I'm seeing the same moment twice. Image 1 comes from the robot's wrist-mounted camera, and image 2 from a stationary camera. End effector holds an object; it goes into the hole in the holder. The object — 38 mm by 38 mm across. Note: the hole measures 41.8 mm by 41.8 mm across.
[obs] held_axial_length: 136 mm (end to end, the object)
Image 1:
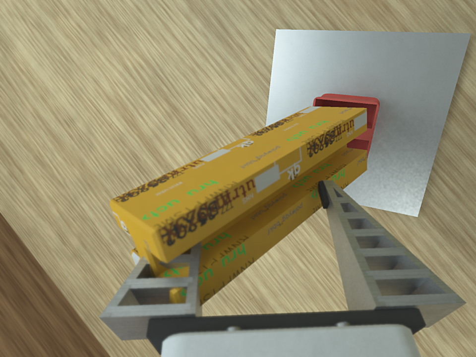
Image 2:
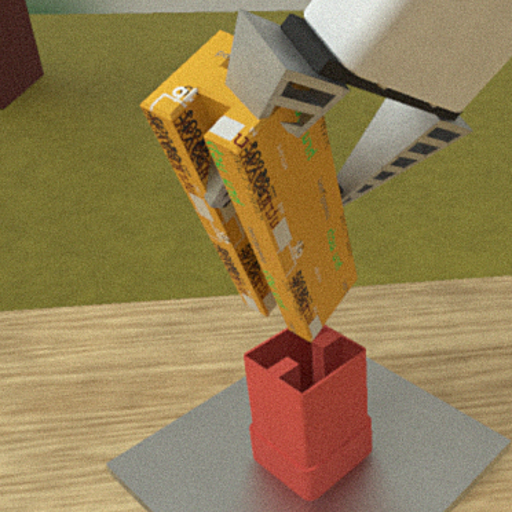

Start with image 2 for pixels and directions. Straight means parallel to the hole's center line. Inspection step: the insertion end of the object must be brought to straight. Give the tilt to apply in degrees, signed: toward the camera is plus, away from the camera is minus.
28°
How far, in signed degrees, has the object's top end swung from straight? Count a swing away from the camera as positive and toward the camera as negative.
-28°
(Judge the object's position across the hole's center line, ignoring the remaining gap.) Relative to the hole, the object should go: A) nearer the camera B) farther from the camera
A
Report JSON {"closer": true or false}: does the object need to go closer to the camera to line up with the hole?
{"closer": true}
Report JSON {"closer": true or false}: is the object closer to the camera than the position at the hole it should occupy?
{"closer": false}
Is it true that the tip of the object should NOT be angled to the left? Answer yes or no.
no
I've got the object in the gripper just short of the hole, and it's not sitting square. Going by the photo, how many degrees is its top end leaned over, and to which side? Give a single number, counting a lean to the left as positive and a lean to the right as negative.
7°
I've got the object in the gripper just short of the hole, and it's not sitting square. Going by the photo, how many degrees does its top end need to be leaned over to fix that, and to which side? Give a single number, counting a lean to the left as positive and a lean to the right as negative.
-7°
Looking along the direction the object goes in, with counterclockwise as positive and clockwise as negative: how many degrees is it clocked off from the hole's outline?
9°
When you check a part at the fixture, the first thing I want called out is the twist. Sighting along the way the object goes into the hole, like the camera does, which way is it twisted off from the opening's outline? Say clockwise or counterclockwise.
counterclockwise
